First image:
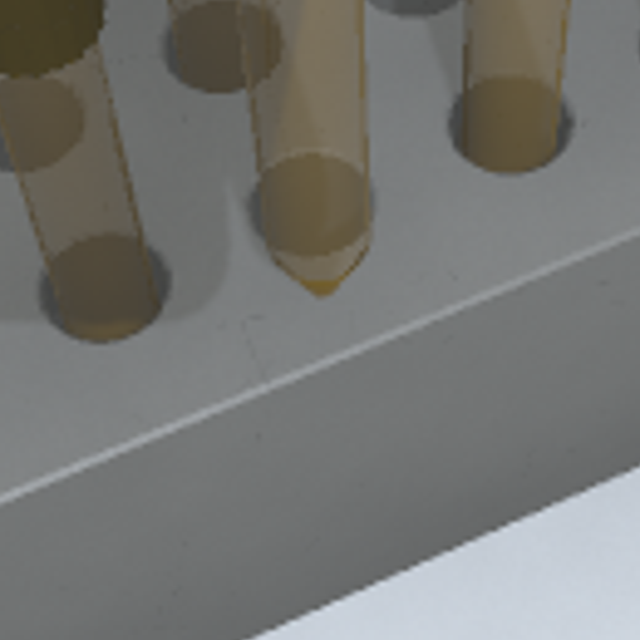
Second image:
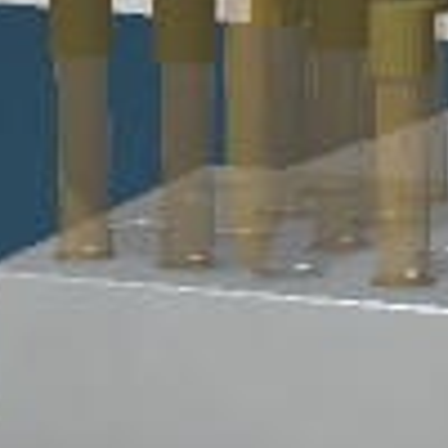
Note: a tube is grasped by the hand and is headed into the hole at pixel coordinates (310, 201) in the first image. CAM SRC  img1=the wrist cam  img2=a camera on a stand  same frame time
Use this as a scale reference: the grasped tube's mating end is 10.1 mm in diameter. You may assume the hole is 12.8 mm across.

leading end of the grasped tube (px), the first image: [322, 287]
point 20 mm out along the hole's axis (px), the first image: [299, 78]
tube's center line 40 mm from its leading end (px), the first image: [301, 21]
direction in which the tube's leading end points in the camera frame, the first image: [0.02, 0.43, 0.90]
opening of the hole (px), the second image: [295, 271]
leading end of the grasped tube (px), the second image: [253, 271]
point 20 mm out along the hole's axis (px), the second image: [294, 171]
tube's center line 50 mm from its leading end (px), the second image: [250, 16]
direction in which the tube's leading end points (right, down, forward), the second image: [0.01, 1.00, 0.09]
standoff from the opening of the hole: 2 mm
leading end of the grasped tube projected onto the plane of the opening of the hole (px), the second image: [254, 283]
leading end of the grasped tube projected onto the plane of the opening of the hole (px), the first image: [323, 299]
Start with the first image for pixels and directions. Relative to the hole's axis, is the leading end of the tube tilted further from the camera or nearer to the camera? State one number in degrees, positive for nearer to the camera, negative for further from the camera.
0
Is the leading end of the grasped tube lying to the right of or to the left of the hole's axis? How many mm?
0 mm
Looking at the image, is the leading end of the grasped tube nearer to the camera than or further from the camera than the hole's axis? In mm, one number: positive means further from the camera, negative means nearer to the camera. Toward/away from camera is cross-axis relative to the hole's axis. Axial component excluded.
-12
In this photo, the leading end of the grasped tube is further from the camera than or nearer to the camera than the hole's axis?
nearer
